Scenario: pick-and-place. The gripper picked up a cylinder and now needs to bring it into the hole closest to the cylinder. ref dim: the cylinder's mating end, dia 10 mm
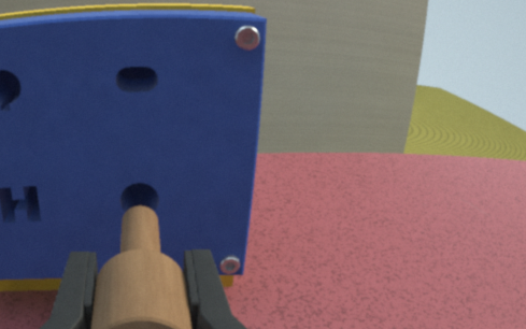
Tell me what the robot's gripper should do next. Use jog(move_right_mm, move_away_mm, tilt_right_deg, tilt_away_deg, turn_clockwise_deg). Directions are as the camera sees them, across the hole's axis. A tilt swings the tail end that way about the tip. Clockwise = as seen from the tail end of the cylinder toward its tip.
jog(0.0, -0.4, 0, 0, 0)

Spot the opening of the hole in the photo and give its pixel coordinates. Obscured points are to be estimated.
(139, 200)

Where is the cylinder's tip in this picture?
(139, 222)

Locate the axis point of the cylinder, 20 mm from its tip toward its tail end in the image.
(140, 262)

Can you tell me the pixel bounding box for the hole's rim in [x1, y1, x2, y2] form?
[120, 183, 159, 217]

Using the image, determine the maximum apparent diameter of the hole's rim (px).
39 px

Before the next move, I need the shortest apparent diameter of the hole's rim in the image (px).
34 px

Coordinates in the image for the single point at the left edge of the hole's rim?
(120, 201)

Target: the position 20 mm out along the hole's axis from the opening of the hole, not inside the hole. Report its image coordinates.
(140, 234)

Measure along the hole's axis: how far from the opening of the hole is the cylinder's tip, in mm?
12.5 mm

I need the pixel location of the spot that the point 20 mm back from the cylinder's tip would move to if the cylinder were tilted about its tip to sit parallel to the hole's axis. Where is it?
(140, 262)

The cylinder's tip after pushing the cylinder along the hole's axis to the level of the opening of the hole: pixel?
(139, 201)

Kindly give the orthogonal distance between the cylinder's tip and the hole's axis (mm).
0.4 mm
